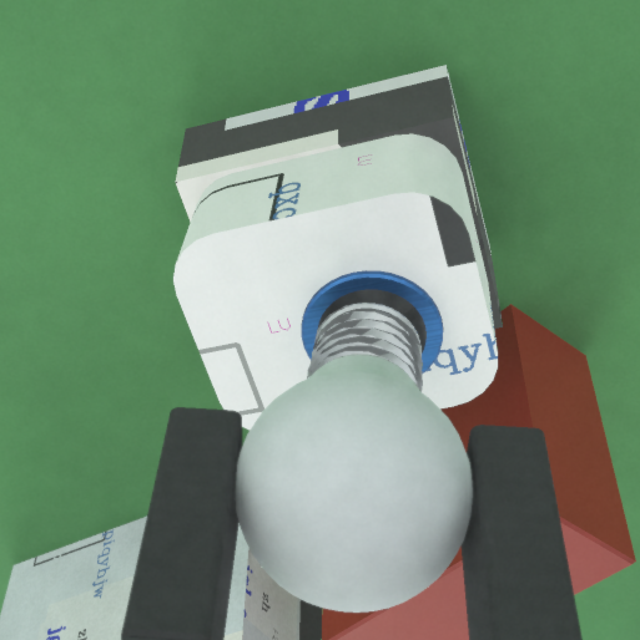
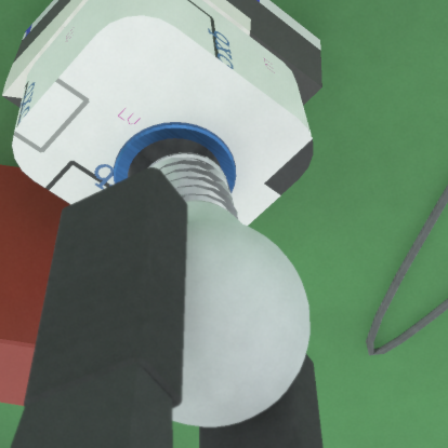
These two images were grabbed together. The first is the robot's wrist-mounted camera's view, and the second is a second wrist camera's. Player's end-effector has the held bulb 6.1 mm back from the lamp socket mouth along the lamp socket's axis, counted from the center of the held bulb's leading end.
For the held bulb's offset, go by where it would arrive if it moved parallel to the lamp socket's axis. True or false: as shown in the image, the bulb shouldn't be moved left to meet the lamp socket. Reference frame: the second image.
False
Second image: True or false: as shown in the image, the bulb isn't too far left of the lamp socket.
True
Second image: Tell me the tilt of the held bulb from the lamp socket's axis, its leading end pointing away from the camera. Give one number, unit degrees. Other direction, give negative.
+4
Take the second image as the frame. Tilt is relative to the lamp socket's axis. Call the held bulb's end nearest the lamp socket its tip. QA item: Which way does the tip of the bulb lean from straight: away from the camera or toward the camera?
The tip leans 4° away from the camera.
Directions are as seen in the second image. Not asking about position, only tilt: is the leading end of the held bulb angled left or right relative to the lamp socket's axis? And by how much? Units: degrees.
left, 4°
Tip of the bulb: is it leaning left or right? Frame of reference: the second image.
Left.
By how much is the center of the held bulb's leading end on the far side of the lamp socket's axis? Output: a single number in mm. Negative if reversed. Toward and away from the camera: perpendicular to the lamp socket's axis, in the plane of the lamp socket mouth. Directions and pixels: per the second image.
-1.3
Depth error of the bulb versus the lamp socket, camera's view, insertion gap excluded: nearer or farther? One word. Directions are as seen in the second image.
nearer
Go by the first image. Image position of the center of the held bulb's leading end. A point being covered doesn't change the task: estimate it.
[368, 348]
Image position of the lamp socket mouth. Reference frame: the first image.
[371, 335]
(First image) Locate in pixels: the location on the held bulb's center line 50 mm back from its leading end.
[344, 566]
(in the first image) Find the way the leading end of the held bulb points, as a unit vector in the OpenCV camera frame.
[0.12, -0.42, 0.90]
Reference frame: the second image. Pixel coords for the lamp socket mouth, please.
[174, 178]
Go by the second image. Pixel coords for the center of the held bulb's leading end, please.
[182, 191]
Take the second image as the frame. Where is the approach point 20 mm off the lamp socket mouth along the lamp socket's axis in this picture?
[177, 247]
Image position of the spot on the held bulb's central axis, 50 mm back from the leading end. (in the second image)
[219, 390]
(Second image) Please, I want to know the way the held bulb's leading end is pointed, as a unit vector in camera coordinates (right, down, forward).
[-0.05, -0.45, 0.89]
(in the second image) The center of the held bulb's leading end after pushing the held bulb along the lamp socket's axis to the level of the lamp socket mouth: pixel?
[181, 171]
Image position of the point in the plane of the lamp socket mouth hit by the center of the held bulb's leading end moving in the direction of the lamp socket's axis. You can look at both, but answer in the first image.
[369, 326]
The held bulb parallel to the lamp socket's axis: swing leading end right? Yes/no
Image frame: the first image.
no
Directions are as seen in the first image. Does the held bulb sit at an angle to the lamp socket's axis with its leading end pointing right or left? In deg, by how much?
right, 2°
